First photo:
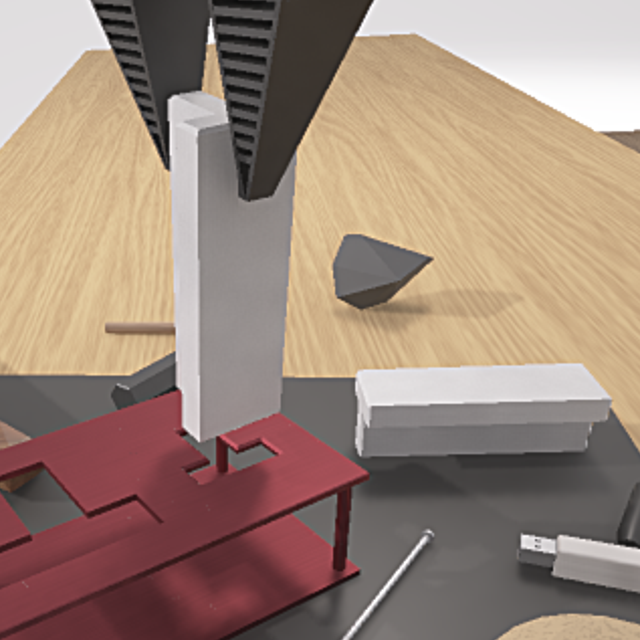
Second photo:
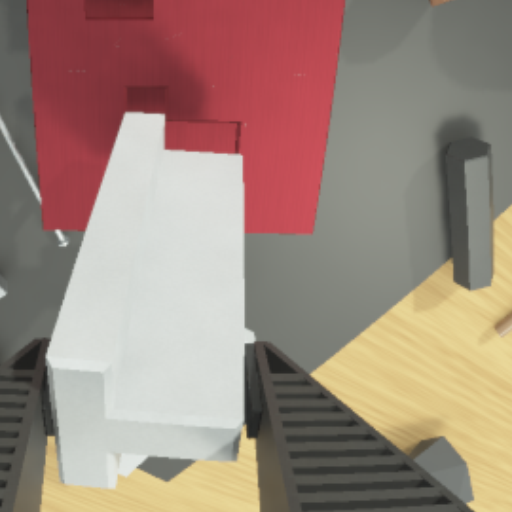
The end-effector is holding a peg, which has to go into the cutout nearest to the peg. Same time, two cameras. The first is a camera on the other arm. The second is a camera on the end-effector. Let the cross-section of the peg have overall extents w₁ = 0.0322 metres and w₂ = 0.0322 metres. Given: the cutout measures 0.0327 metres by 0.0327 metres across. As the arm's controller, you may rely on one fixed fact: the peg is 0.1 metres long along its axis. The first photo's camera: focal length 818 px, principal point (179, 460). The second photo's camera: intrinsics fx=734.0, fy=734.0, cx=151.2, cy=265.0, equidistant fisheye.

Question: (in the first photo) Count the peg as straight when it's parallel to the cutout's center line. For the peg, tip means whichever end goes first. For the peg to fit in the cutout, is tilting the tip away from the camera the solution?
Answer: No
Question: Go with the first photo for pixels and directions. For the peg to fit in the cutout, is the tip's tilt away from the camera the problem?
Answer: Yes
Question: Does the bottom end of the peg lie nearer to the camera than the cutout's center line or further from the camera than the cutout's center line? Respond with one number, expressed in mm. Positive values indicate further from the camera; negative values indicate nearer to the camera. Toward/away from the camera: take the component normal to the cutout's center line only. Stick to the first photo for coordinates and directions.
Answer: -0.1
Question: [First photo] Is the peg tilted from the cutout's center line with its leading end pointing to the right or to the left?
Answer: left
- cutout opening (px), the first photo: (215, 446)
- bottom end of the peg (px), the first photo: (214, 406)
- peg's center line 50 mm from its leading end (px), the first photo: (215, 273)
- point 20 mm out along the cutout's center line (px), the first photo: (214, 397)
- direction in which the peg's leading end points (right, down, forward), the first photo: [0.02, 0.78, 0.63]
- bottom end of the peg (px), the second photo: (183, 167)
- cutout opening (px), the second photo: (182, 140)
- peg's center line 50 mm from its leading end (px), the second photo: (169, 270)
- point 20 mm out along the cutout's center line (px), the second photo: (184, 173)
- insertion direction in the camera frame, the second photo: [0.01, -0.60, 0.80]
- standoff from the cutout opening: 16.5 mm
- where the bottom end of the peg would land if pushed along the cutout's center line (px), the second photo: (181, 140)
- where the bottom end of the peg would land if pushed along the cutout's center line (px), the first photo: (215, 446)
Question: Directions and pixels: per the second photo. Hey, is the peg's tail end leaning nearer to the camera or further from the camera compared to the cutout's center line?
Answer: nearer
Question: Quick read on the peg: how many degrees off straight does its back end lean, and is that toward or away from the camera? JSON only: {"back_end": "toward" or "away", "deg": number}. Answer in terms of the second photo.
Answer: {"back_end": "toward", "deg": 2}
